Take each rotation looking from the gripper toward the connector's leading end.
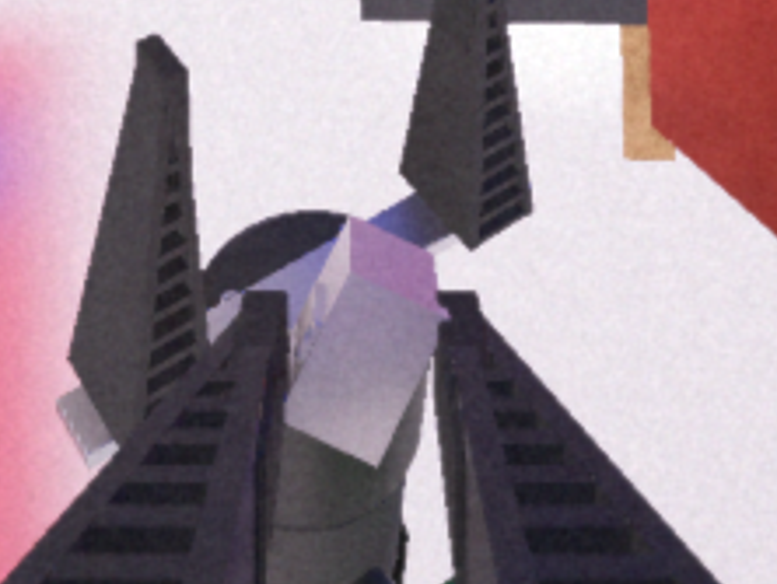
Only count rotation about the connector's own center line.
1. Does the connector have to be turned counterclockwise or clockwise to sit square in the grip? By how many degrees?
counterclockwise, 25.9°

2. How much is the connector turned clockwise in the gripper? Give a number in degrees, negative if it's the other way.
25.9
